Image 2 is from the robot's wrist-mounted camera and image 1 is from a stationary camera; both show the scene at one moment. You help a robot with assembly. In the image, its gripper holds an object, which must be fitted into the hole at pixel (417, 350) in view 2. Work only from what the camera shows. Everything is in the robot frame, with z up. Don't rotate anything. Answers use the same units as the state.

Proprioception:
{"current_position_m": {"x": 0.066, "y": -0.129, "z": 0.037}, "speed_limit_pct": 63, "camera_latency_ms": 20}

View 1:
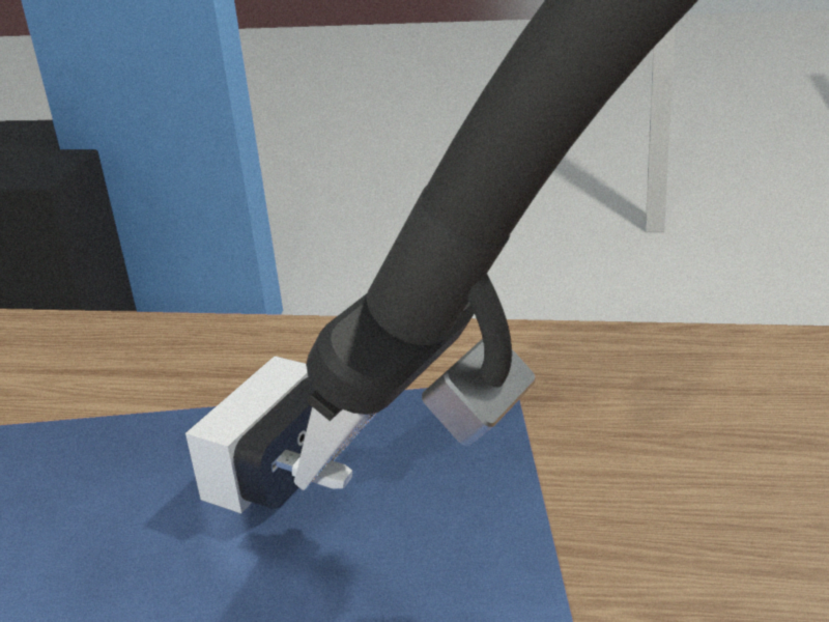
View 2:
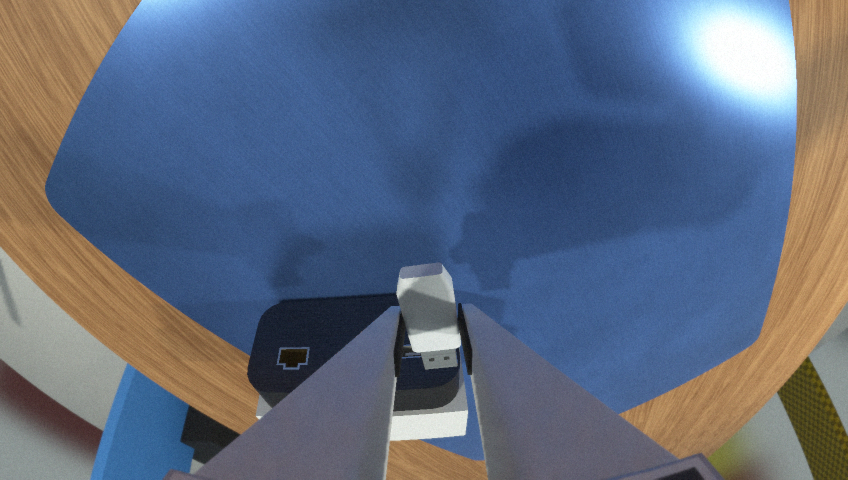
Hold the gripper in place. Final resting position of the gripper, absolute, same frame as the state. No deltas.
{"x": 0.066, "y": -0.129, "z": 0.037}
